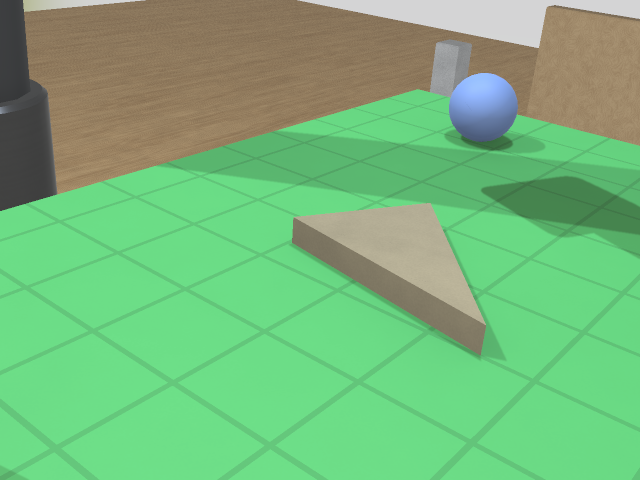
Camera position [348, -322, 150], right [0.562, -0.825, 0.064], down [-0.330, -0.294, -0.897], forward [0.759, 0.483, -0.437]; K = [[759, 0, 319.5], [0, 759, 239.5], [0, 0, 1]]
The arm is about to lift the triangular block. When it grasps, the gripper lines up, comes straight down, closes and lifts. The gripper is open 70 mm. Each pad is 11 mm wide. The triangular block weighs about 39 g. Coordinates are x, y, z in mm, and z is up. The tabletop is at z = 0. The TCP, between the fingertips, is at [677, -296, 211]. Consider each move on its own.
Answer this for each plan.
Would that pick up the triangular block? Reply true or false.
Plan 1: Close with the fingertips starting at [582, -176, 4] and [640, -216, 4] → true
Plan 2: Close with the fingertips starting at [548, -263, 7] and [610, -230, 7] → false
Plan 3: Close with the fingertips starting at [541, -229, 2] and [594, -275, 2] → true
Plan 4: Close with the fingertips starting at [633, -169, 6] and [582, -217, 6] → false
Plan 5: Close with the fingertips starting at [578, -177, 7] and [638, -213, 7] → true
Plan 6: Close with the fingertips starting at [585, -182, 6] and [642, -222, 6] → true
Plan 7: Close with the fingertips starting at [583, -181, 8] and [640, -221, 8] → true
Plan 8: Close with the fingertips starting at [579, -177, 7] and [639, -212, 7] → true
